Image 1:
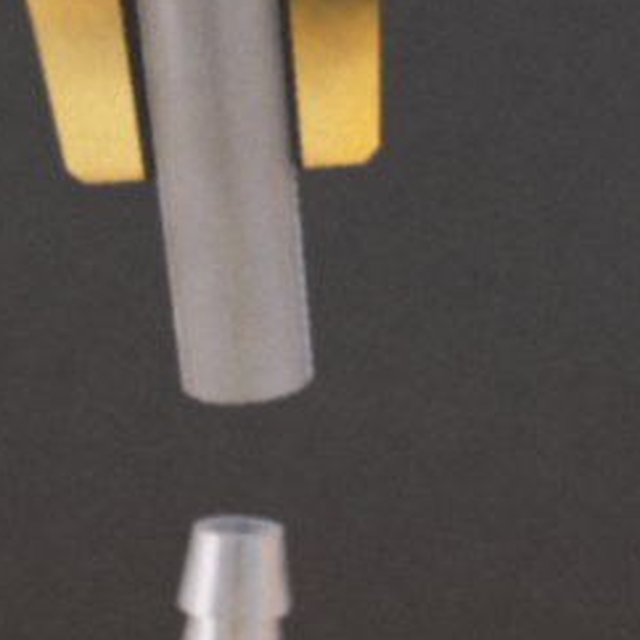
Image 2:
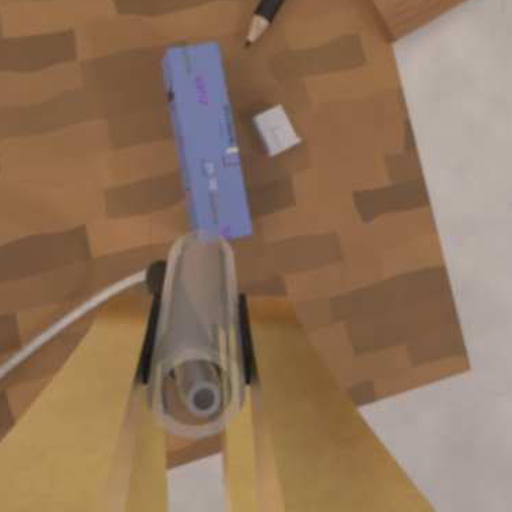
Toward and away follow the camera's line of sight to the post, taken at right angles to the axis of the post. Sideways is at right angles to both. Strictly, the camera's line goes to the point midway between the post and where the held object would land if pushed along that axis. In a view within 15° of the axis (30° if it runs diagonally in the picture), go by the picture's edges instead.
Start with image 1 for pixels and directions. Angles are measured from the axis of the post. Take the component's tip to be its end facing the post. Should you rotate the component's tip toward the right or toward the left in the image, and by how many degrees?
Toward the left, 8°

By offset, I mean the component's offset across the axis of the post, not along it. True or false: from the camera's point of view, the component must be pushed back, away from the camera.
False

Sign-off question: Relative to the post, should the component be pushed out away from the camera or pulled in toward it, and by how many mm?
In toward the camera, 30 mm

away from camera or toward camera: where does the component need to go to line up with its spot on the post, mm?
toward camera, 30 mm

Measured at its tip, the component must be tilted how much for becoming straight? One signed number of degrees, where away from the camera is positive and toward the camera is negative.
-11°

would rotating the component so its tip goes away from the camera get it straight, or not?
no
